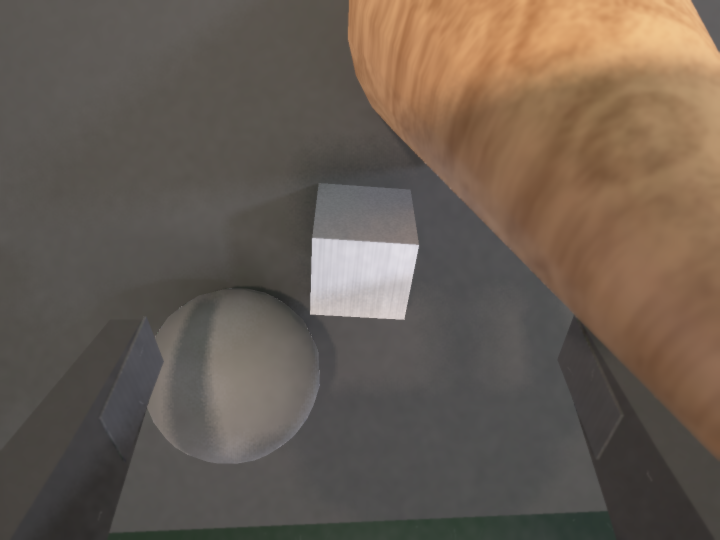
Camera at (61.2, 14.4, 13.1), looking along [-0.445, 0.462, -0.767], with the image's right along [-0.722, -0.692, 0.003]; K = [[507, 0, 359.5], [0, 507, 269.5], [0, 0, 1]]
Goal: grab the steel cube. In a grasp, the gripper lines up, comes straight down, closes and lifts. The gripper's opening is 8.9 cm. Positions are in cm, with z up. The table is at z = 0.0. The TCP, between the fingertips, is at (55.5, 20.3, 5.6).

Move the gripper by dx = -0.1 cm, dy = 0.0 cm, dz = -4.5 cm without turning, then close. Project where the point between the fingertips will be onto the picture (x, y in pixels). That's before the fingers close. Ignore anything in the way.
(362, 220)

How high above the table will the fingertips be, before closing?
1.1 cm

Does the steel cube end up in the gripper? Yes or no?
Yes

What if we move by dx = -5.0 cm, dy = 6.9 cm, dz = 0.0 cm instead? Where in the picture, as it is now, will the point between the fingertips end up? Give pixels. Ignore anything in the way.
(325, 515)

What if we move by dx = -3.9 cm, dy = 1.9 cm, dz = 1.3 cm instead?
(421, 489)

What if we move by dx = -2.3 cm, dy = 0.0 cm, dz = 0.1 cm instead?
(431, 388)

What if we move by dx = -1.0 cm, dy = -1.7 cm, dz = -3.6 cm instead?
(431, 225)

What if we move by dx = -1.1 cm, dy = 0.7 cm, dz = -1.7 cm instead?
(372, 323)

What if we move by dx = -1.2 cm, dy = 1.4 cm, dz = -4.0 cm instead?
(354, 281)
